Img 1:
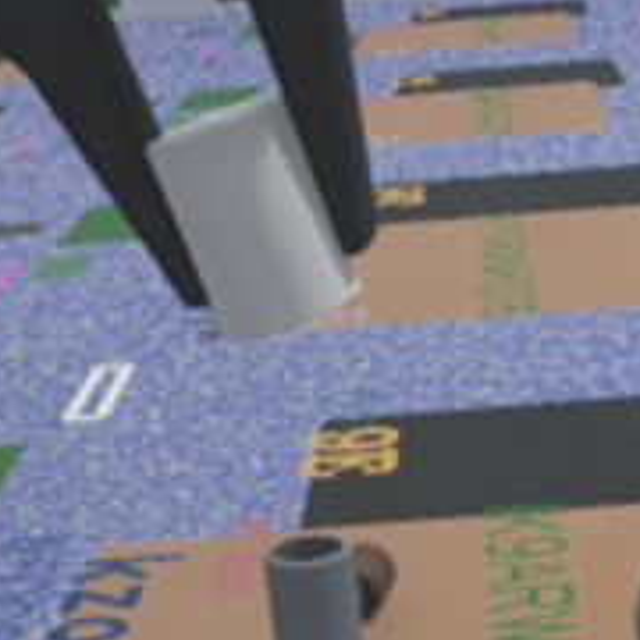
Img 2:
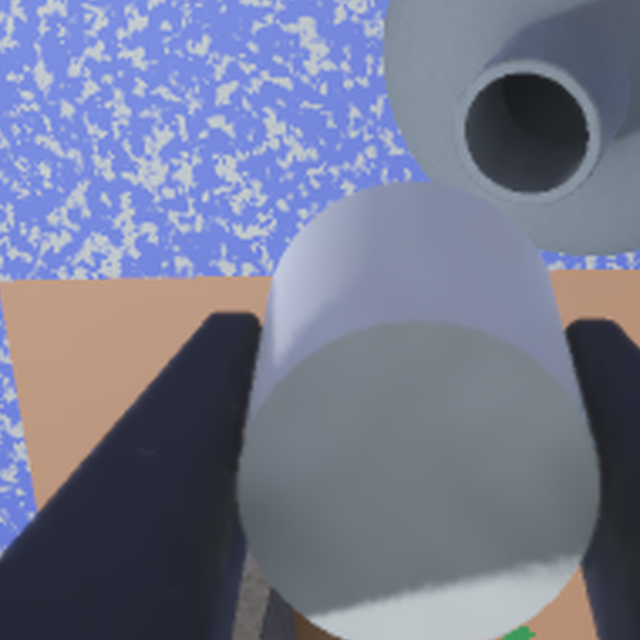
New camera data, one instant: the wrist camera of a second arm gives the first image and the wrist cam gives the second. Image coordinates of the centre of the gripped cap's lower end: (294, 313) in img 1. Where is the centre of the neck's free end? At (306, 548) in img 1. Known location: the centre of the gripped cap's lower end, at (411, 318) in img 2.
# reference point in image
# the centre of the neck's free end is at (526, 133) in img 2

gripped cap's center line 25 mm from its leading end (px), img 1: (220, 133)
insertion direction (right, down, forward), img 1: [0.07, 0.90, 0.44]
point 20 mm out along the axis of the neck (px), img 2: (472, 206)
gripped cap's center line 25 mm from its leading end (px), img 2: (417, 477)
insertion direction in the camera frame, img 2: [0.29, -0.27, 0.92]
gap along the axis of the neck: 32.2 mm
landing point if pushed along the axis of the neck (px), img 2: (509, 181)
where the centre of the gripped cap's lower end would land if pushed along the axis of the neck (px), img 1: (321, 538)

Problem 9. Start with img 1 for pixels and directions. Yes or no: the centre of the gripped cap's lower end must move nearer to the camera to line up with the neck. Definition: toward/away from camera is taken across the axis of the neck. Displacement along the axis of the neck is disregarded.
yes

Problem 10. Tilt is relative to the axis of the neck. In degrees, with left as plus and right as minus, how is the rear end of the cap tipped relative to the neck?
+15°

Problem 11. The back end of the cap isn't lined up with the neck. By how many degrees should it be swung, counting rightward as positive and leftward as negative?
+15°

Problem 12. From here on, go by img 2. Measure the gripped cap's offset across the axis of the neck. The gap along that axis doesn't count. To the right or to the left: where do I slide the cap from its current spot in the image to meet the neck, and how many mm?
To the right, 1.3 mm

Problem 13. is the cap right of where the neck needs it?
no

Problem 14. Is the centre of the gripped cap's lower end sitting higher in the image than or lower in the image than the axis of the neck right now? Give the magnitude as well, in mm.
lower, 4.2 mm

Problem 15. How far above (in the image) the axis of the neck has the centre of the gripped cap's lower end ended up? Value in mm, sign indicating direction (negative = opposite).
-4.2
